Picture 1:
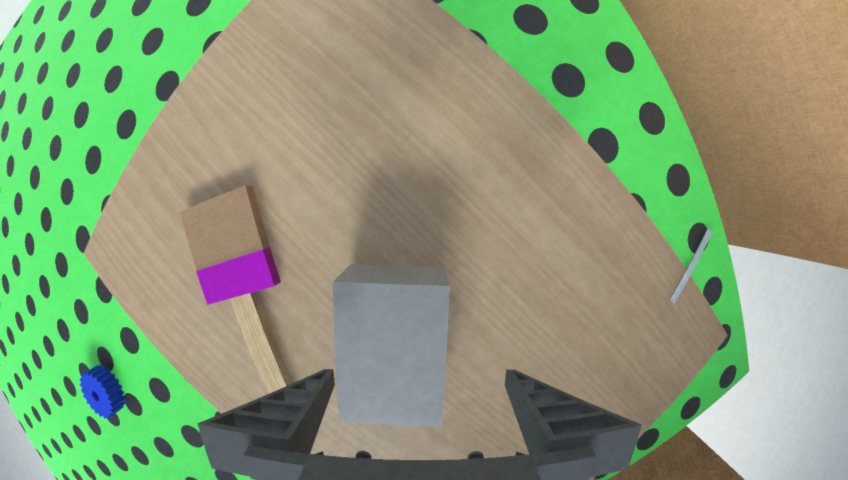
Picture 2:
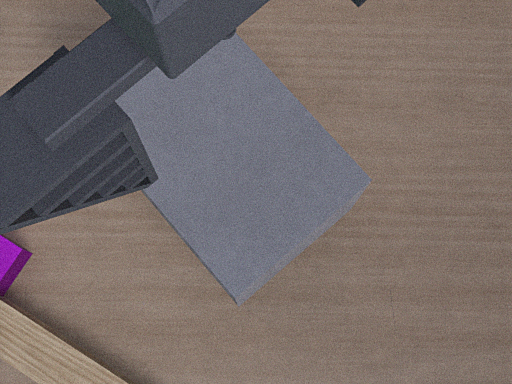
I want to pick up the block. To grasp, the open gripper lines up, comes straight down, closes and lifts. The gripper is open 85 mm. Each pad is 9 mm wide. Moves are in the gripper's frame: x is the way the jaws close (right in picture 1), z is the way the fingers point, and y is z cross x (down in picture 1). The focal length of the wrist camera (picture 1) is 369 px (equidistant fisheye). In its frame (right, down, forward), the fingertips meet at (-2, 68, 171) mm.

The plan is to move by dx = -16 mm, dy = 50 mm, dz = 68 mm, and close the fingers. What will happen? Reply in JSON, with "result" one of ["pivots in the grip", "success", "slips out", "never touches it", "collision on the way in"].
{"result": "success"}
